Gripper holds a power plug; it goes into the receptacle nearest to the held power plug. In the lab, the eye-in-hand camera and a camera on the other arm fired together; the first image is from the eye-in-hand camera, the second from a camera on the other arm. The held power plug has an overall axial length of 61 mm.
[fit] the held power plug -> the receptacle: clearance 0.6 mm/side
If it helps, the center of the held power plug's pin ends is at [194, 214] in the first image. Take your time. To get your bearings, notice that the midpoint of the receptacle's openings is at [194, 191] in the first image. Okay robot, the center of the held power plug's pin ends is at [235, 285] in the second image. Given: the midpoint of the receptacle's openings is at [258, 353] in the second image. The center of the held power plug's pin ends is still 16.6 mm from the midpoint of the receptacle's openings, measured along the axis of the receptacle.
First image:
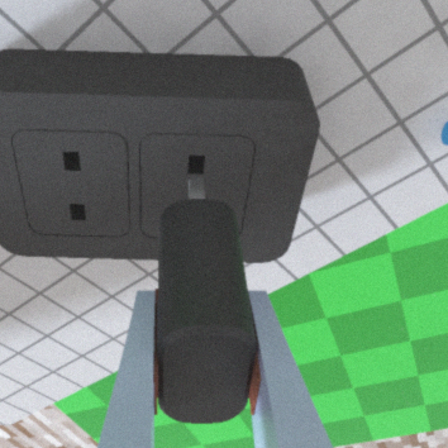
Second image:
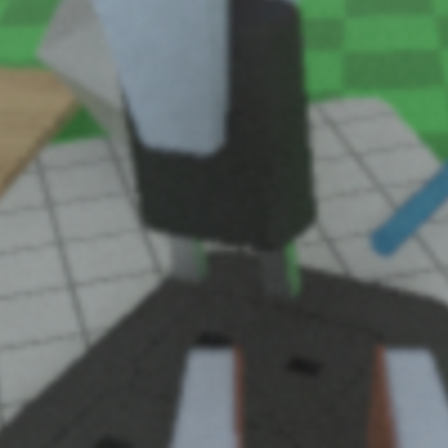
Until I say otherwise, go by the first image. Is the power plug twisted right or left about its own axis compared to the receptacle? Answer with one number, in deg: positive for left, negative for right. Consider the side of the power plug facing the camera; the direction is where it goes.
+1
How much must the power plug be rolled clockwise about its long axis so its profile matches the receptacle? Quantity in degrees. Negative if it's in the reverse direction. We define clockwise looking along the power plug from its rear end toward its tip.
+1
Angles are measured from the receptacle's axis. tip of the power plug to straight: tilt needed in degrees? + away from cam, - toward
-3°
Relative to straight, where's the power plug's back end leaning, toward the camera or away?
It's leaning toward the camera.
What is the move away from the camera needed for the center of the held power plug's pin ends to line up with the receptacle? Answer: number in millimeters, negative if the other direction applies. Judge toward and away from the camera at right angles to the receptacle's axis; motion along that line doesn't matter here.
+4
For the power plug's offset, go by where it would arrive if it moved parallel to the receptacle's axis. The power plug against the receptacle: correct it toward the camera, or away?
away
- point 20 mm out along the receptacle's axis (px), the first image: [195, 232]
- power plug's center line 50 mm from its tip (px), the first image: [202, 344]
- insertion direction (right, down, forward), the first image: [0.02, -0.70, 0.71]
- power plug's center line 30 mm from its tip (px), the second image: [220, 155]
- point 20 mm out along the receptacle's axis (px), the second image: [254, 274]
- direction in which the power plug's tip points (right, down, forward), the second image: [0.10, 0.89, 0.45]
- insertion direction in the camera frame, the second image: [0.06, 0.87, 0.49]
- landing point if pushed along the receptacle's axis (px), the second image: [240, 350]
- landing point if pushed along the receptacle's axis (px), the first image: [193, 181]
